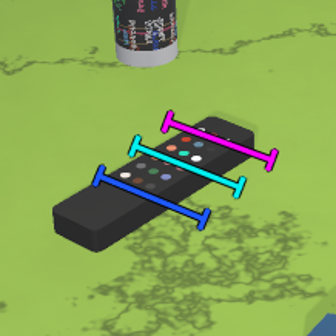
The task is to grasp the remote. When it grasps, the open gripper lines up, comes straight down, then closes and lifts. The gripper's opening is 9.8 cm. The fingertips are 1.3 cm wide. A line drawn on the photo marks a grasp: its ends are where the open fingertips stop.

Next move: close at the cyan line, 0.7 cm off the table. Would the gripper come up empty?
No.
